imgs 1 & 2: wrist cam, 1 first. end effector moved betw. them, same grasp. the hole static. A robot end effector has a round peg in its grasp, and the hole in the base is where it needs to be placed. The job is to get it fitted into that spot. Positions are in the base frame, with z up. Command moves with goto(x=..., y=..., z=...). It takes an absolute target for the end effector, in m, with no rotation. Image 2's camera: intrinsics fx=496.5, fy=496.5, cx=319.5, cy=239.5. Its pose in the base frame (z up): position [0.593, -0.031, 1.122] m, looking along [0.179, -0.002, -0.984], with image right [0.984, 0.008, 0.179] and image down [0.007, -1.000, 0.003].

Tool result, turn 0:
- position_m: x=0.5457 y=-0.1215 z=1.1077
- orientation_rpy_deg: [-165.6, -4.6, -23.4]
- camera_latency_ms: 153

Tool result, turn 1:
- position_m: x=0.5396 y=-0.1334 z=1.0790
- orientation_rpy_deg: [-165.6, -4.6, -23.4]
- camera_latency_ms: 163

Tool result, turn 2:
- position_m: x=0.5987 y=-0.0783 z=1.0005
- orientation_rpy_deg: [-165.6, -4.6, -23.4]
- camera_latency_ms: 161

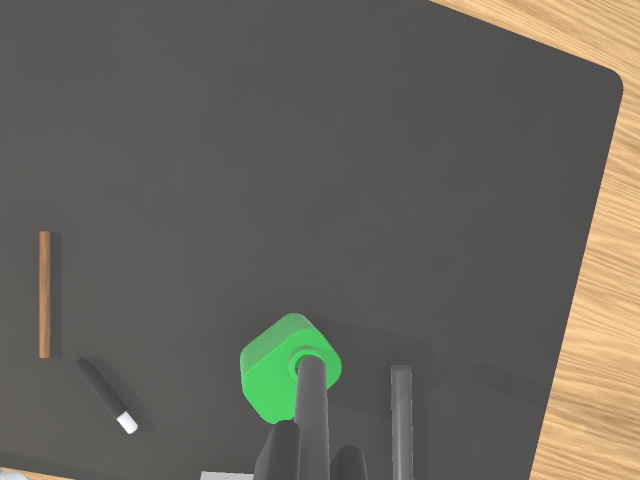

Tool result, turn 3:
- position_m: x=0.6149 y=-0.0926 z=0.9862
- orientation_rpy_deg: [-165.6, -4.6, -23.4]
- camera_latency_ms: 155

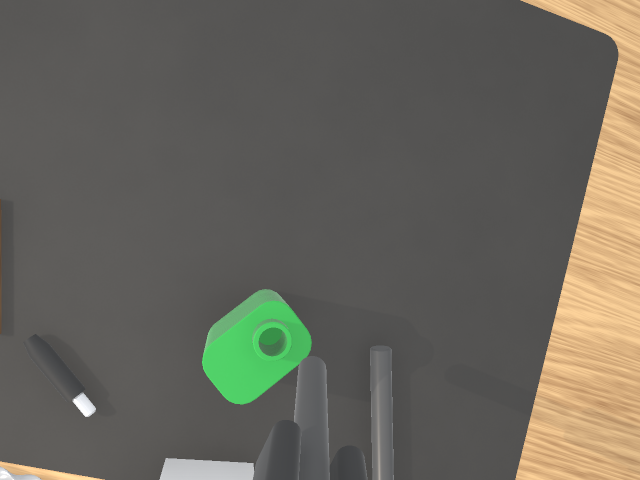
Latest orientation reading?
[-165.6, -4.6, -23.4]
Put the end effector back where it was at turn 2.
goto(x=0.5987, y=-0.0783, z=1.0005)
